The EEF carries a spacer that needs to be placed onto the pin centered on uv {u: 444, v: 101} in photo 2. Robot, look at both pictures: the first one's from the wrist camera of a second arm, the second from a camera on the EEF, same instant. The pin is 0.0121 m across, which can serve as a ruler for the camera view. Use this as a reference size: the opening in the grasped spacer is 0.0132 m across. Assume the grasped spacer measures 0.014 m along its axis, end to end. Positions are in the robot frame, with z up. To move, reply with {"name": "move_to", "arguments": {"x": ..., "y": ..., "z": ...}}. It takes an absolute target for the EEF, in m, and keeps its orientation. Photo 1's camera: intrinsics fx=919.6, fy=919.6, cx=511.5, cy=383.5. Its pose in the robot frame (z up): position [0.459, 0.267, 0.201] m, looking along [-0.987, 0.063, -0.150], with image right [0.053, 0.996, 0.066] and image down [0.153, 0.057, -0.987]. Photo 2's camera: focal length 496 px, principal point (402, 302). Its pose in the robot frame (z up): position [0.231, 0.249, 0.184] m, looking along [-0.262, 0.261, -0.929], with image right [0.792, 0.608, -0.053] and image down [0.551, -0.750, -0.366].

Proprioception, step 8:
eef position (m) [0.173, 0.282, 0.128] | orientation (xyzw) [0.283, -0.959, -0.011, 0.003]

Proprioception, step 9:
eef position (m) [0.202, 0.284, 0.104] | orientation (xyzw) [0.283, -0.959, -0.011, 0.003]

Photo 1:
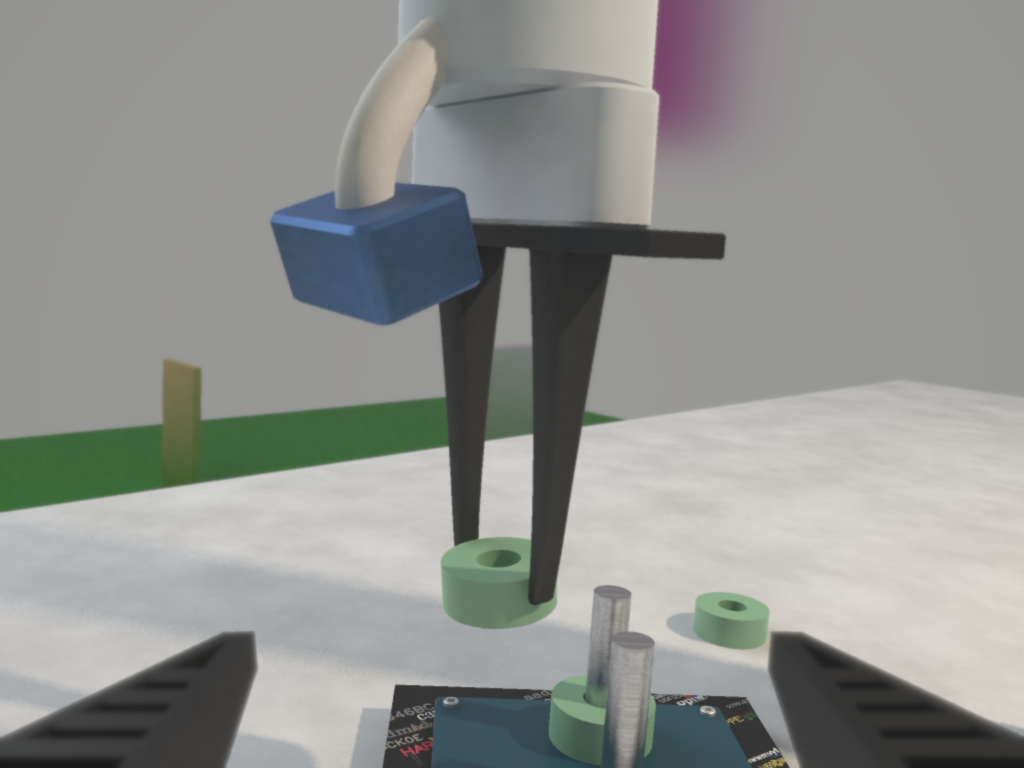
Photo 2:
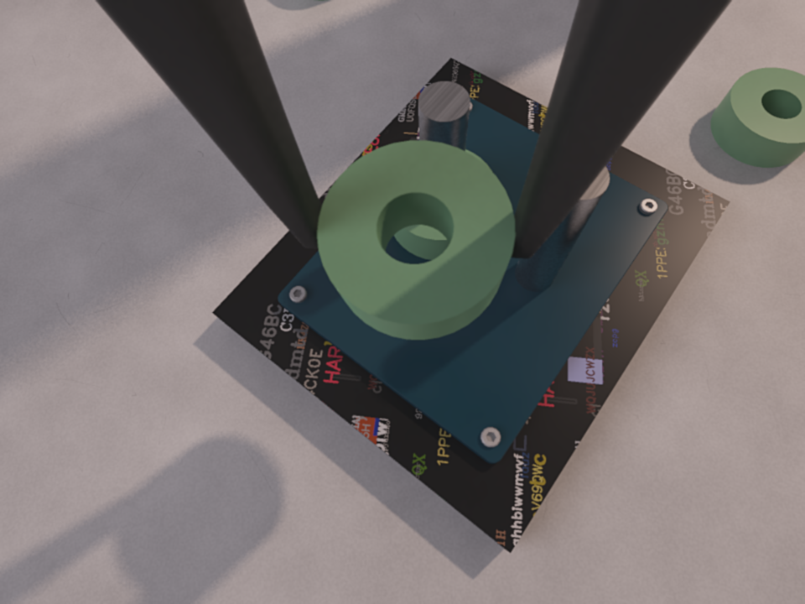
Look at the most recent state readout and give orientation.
[0.283, -0.959, -0.011, 0.003]
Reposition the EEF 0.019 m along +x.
{"name": "move_to", "arguments": {"x": 0.221, "y": 0.284, "z": 0.104}}
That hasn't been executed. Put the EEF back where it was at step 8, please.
{"name": "move_to", "arguments": {"x": 0.173, "y": 0.282, "z": 0.128}}
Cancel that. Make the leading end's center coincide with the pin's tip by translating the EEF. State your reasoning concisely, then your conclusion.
Now at [0.202, 0.284, 0.104]
Move by [-0.020, 0.037, -0.003]
x: 0.202 - 0.020 = 0.182
y: 0.284 + 0.037 = 0.321
z: 0.104 - 0.003 = 0.101
Final answer: {"name": "move_to", "arguments": {"x": 0.182, "y": 0.321, "z": 0.101}}
